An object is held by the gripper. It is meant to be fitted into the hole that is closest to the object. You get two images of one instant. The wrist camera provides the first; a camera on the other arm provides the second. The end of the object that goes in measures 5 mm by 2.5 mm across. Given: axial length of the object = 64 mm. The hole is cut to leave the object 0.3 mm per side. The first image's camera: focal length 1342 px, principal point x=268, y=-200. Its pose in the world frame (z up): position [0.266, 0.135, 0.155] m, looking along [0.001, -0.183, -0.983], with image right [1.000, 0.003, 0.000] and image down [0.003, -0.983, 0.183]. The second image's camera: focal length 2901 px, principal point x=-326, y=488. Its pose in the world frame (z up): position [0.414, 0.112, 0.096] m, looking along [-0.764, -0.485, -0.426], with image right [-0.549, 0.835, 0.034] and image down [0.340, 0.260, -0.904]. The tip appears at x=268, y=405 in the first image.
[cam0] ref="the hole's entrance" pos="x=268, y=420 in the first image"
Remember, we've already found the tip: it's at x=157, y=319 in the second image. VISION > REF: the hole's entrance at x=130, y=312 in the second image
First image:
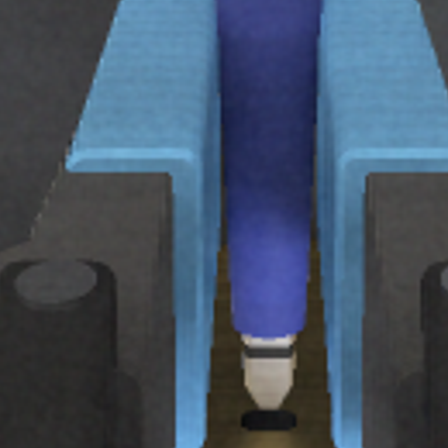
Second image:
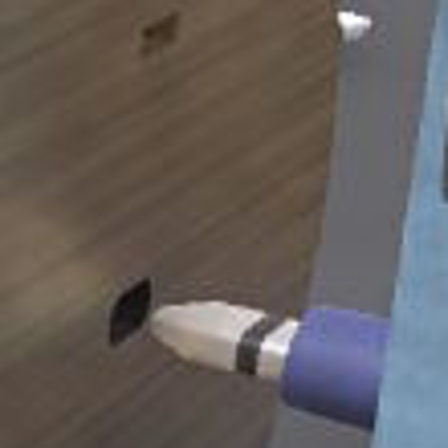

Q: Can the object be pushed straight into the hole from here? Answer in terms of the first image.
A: Yes. It's lined up and straight, so guide it straight in.

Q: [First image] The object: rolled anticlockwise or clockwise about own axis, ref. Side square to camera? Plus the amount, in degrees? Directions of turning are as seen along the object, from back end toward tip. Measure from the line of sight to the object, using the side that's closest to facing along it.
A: 0 deg

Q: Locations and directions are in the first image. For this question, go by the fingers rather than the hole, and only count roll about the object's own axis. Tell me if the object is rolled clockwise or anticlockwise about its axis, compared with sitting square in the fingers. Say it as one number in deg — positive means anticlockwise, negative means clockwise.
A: 0
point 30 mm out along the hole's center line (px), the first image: x=268, y=141
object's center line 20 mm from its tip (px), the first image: x=268, y=220
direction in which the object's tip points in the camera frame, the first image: [0.00, 0.98, 0.18]
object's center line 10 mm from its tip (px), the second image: x=320, y=359
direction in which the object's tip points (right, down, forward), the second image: [-0.84, -0.26, 0.48]
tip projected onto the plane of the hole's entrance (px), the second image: x=130, y=312
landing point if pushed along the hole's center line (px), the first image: x=268, y=420
